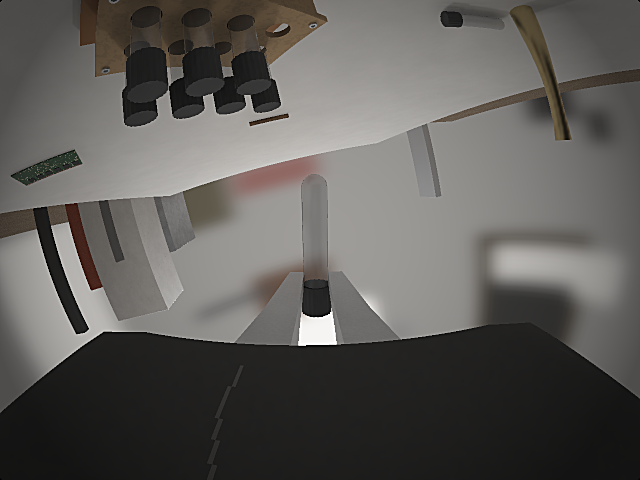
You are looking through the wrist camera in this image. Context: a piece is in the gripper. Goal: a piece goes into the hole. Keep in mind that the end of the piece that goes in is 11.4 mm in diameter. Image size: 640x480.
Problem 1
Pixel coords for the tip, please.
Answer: x=314, y=174
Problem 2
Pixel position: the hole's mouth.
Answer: x=278, y=30
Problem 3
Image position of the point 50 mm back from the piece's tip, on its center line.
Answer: x=316, y=283
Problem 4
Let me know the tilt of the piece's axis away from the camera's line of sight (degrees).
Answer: 84.5°
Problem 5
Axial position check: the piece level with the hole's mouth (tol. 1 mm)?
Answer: no
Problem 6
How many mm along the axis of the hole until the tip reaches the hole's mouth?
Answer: 76.2 mm
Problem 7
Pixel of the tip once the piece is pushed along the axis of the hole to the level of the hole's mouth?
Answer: x=278, y=30
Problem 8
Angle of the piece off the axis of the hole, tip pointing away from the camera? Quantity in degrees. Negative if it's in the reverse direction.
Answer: 3.7
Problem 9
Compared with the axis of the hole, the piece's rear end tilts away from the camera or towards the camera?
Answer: towards
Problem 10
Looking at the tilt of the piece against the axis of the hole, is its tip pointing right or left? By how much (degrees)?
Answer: right, 12.5°
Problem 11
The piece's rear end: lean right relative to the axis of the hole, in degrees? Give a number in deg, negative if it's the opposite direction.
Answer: -12.5
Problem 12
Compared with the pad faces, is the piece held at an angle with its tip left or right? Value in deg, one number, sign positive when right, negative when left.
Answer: 0.0
